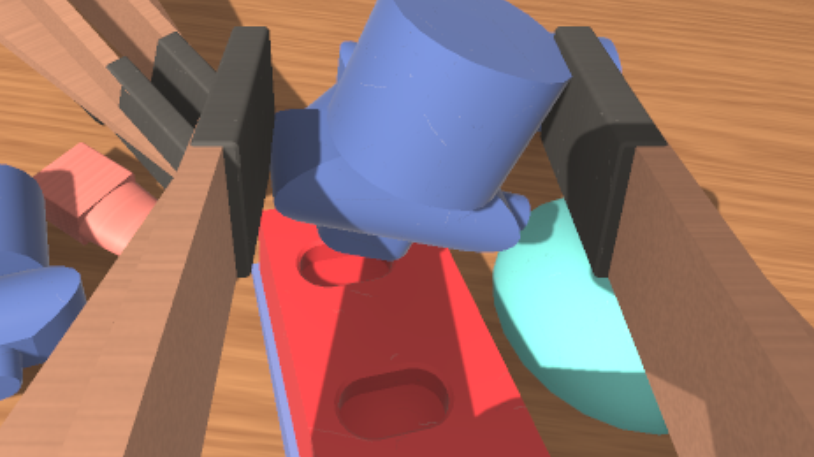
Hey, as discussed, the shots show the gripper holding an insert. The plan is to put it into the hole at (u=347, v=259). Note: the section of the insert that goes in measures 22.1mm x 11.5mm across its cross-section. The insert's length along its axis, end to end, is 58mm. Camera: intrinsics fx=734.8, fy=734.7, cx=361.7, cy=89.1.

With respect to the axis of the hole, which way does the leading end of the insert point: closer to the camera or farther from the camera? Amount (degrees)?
4.9 degrees closer
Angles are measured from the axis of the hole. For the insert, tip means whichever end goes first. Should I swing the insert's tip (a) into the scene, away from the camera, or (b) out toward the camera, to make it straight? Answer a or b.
a
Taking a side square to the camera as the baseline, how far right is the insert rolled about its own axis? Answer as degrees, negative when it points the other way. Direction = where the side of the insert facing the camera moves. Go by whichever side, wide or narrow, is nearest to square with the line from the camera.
29.8
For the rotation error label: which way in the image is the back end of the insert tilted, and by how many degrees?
Right, 18.2°
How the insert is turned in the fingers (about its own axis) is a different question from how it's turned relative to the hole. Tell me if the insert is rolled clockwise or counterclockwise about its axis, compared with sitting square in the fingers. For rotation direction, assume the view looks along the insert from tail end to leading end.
Counterclockwise
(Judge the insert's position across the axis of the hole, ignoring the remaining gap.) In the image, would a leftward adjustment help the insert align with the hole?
Yes
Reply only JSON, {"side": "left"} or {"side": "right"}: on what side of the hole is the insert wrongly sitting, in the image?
{"side": "right"}
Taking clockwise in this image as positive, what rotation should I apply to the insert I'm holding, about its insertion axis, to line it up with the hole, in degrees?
-6.1°
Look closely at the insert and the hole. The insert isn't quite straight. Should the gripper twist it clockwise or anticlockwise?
anticlockwise
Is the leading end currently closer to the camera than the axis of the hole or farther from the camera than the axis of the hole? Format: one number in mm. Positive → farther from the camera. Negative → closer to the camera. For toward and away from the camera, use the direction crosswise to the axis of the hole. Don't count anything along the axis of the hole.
-19.2
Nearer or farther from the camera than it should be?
nearer
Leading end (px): (361, 238)
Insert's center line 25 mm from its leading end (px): (407, 154)
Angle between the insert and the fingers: 88.2 degrees
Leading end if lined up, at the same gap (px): (353, 179)
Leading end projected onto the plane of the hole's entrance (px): (352, 319)
